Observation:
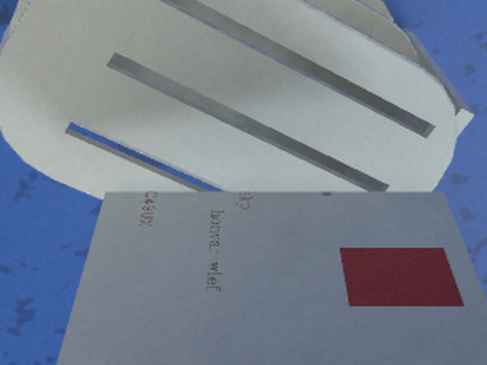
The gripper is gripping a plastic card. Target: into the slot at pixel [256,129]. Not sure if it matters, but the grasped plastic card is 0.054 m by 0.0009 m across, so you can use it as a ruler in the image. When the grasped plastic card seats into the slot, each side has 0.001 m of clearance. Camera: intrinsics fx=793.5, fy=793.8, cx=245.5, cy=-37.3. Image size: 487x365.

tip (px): (274, 193)
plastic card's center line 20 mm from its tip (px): (279, 280)
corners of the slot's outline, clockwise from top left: (115, 52), (389, 185), (380, 197), (106, 66)
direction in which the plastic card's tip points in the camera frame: [0.00, -0.32, 0.95]
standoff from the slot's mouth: 10.5 mm
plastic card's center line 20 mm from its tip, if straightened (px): (298, 284)
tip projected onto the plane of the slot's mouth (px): (264, 154)
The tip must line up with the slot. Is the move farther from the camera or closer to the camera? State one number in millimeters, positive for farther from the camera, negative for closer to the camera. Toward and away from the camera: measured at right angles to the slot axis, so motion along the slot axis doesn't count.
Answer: -5.4
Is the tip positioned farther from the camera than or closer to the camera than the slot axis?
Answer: farther
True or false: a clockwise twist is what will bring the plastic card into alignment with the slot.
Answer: True
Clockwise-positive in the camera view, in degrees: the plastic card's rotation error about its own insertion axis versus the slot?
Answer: -32°
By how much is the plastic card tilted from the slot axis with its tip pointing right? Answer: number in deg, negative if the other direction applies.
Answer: 7
